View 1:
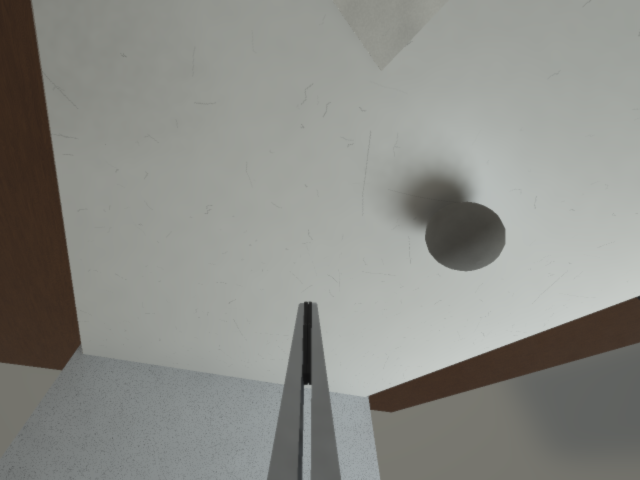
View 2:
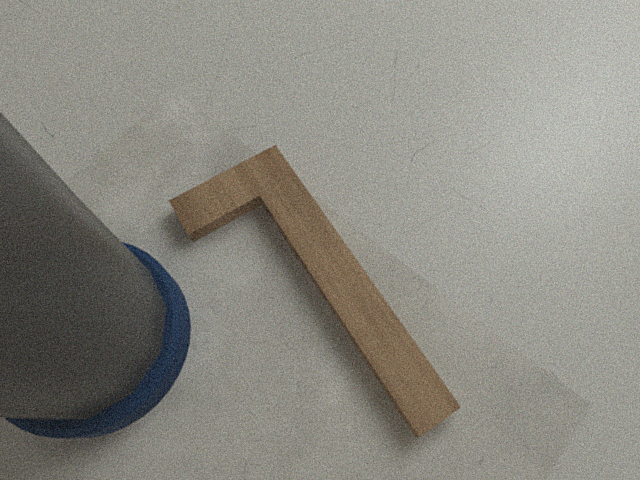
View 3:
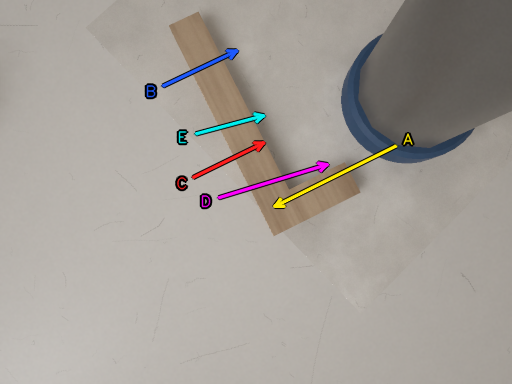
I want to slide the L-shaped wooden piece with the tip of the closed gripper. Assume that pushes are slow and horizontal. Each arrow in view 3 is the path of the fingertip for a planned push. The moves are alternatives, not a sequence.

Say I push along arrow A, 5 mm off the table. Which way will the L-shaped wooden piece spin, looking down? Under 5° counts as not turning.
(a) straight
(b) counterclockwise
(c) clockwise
c

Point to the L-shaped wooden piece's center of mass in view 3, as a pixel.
(253, 136)

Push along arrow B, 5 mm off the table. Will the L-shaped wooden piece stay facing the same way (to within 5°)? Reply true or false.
false

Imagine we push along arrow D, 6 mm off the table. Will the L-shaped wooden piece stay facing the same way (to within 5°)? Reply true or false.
false

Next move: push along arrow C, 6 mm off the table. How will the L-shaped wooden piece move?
It slides, and turns counterclockwise by about 20° (seen from above).
